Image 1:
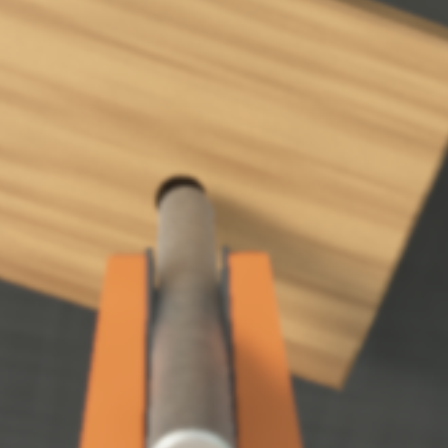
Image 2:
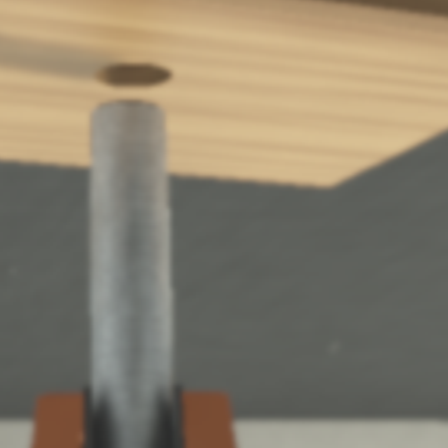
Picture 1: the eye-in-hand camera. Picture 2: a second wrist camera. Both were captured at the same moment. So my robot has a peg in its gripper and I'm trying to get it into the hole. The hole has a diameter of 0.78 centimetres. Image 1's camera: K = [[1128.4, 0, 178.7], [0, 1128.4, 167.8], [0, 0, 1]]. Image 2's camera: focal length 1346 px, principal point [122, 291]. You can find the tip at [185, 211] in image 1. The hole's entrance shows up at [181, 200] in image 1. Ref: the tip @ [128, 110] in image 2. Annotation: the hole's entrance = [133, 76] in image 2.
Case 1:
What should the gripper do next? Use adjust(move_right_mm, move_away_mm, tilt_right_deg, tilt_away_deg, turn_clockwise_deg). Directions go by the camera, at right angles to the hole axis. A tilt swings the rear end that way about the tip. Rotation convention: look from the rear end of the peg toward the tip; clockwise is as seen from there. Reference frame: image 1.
adjust(-0.6, -0.5, 0, 0, 0)
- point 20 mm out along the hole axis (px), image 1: [182, 249]
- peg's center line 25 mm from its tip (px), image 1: [187, 278]
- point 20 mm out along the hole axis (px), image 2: [136, 275]
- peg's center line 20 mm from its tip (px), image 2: [131, 312]
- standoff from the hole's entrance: 0.0037 m
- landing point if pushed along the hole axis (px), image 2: [127, 74]
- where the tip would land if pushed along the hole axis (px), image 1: [185, 203]
